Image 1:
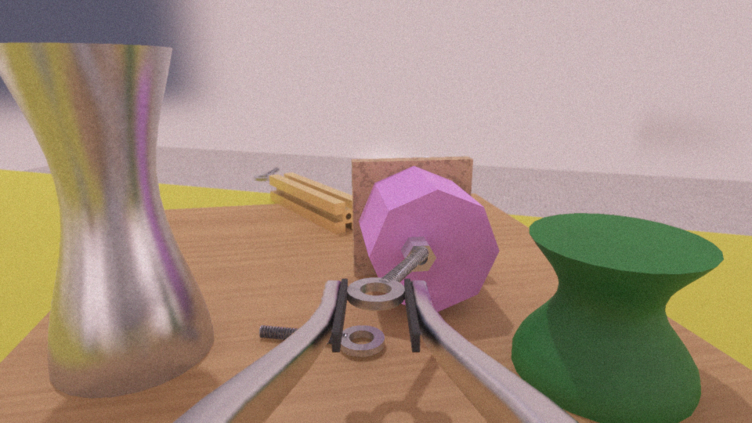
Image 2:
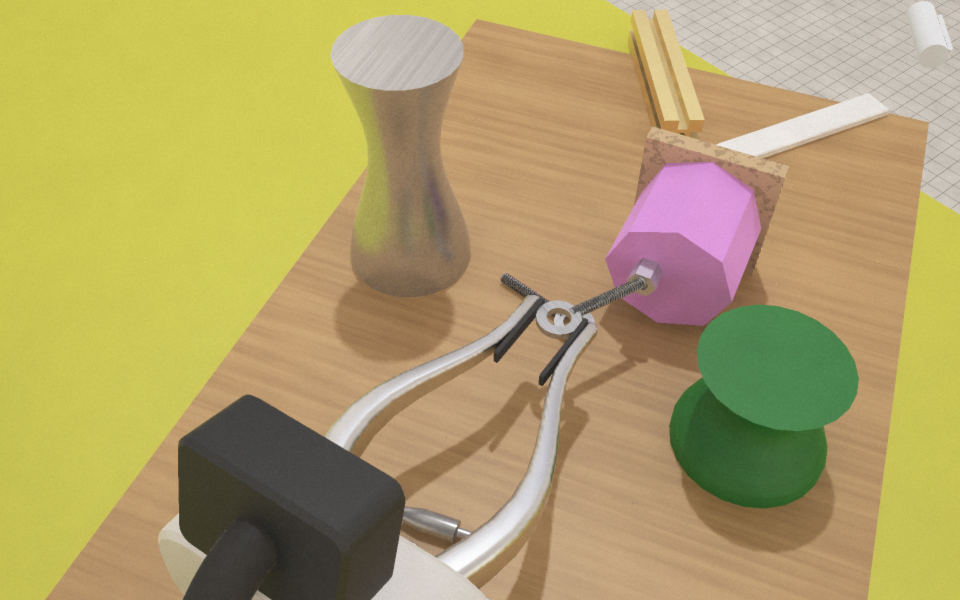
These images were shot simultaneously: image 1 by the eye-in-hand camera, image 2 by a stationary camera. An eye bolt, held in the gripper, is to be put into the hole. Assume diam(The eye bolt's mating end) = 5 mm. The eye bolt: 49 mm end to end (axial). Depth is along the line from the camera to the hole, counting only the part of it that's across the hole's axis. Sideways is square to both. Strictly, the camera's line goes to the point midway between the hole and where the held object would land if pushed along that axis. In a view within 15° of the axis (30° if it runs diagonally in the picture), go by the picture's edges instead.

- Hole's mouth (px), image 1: (420, 258)
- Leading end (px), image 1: (422, 252)
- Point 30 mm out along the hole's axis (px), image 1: (441, 295)
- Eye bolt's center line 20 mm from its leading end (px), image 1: (402, 270)
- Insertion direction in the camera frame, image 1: [-0.12, -0.29, 0.95]
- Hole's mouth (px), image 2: (641, 285)
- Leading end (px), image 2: (642, 282)
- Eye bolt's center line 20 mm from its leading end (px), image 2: (601, 300)
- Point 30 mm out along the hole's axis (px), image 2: (614, 337)
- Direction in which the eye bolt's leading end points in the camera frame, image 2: [0.85, -0.36, 0.37]
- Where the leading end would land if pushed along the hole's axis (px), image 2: (643, 280)
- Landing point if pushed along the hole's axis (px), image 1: (422, 251)
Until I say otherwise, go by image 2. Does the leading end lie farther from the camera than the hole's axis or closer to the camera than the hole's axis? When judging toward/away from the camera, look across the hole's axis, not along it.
Closer
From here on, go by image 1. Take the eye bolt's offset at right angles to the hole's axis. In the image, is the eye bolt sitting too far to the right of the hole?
Yes
